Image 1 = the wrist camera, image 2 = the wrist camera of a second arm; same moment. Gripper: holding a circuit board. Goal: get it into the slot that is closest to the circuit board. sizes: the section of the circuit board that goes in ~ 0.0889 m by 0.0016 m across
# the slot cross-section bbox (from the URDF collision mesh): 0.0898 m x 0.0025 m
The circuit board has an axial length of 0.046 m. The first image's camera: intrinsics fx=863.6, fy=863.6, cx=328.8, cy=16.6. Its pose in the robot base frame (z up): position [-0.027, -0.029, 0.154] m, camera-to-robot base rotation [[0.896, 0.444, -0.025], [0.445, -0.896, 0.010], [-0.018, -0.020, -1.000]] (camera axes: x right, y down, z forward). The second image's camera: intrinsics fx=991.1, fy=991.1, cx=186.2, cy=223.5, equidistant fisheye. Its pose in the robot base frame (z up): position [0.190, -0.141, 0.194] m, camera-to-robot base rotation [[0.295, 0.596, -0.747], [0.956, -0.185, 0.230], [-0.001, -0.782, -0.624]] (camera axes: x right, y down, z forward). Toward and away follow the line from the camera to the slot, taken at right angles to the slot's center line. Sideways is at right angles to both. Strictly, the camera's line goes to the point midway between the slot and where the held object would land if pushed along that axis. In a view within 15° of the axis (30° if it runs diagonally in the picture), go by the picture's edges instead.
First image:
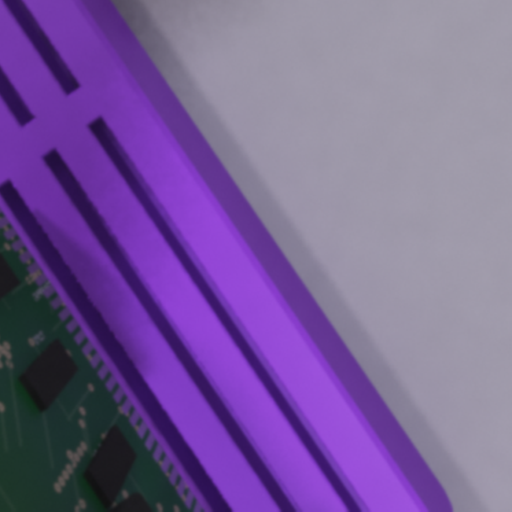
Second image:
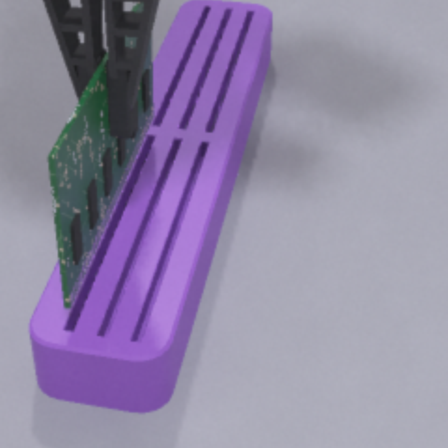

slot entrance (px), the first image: (164, 425)
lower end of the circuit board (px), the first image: (154, 446)
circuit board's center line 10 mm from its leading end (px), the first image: (138, 481)
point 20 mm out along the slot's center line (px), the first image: (132, 494)
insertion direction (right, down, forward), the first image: [0.02, 0.02, 1.00]
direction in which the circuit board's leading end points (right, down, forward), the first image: [0.02, 0.02, 1.00]
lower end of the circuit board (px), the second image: (114, 201)
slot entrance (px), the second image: (114, 221)
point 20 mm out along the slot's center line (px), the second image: (111, 163)
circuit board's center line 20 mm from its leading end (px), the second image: (110, 142)
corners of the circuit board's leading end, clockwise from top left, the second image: (147, 120), (152, 121), (72, 303), (66, 303)
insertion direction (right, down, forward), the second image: [0.00, 0.78, 0.62]
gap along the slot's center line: 6.9 mm
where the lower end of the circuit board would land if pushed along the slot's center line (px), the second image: (115, 221)
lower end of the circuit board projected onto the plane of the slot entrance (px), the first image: (164, 424)
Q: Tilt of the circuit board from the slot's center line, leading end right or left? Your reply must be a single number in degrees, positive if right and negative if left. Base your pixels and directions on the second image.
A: 0
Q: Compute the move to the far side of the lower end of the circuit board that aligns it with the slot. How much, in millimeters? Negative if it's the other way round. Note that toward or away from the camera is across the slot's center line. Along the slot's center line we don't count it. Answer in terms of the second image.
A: 0.0
